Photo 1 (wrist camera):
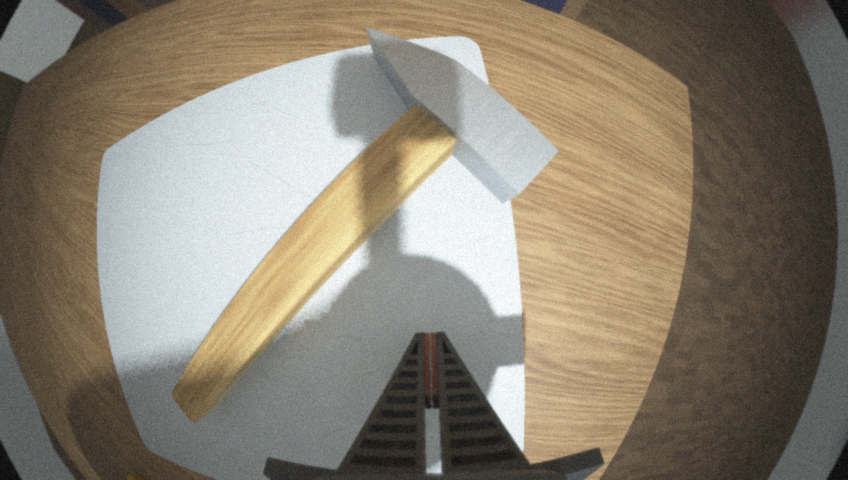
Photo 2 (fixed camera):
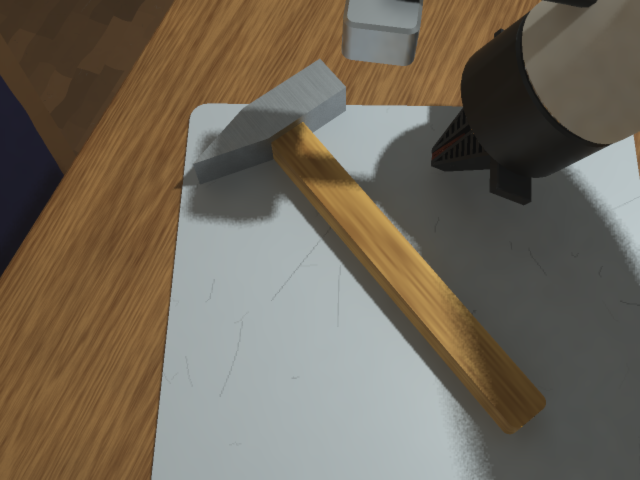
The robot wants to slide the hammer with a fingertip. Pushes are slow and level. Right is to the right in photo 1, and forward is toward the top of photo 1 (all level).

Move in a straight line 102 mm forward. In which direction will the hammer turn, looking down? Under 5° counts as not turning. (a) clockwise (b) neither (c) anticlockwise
a
